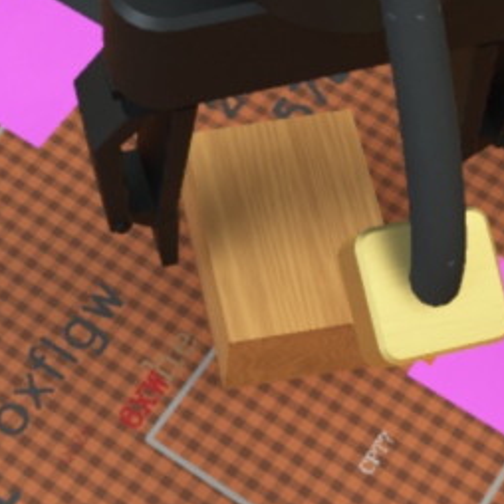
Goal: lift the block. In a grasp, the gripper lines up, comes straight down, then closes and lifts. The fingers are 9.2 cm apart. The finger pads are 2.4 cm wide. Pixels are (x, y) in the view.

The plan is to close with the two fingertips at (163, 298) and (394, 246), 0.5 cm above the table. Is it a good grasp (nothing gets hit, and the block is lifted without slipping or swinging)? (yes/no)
yes
